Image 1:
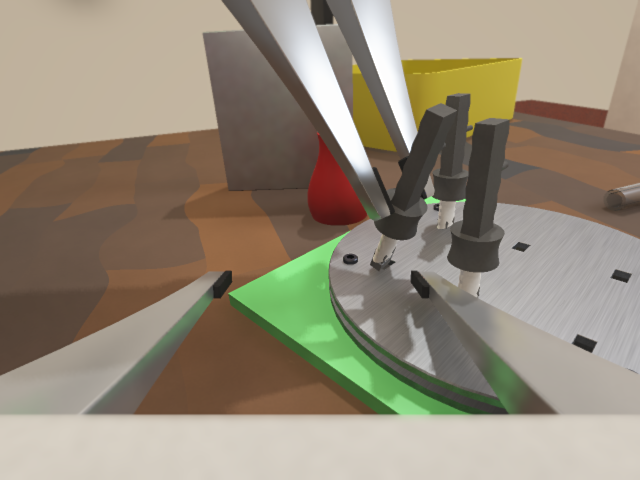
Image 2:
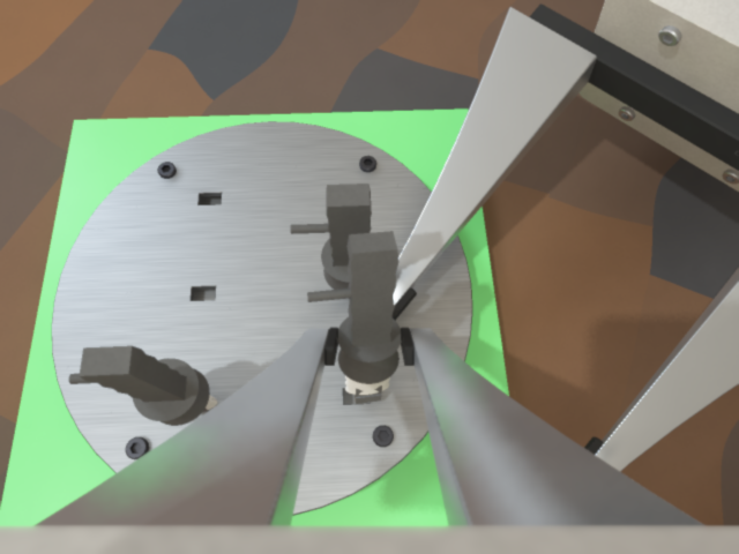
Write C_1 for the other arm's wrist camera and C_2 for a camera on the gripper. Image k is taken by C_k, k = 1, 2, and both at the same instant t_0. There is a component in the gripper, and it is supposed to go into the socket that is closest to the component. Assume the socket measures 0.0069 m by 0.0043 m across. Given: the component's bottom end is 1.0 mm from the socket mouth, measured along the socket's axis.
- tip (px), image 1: (379, 264)
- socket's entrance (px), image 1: (385, 263)
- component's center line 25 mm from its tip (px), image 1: (402, 208)
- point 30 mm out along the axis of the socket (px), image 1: (387, 183)
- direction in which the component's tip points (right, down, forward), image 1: [-0.18, 0.74, 0.65]
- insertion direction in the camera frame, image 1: [0.05, 0.90, 0.44]
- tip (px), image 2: (367, 395)
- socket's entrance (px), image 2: (356, 395)
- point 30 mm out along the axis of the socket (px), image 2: (355, 374)
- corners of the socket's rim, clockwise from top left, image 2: (342, 388), (368, 387), (369, 403), (343, 404)
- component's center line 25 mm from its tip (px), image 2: (369, 341)
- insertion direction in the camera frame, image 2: [-0.02, 0.36, 0.93]
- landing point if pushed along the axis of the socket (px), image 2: (367, 396)
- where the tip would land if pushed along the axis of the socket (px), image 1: (379, 266)
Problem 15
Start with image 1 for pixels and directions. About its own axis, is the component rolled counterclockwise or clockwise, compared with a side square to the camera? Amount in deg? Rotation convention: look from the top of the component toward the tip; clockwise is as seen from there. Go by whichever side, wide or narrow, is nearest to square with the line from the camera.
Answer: 19° clockwise
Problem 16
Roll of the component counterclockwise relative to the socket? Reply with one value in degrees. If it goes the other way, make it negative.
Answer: +5
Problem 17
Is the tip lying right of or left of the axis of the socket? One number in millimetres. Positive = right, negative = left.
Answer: -2.0
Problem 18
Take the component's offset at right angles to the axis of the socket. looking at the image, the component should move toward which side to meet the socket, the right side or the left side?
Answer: the right side
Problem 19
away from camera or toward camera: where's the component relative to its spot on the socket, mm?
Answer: toward camera, 2.1 mm
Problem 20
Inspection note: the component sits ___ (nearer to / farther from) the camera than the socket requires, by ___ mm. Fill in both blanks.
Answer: Nearer to, 2.1 mm
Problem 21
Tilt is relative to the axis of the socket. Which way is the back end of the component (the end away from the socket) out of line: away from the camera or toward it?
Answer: Toward it
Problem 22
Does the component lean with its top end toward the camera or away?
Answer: toward
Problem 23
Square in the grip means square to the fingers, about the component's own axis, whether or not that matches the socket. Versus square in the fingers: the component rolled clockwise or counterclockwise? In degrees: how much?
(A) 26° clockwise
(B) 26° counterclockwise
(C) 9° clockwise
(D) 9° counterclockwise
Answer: D
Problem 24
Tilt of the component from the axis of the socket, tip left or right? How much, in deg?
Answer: 15° left
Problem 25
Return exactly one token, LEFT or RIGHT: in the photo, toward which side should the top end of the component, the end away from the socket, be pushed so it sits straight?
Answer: LEFT
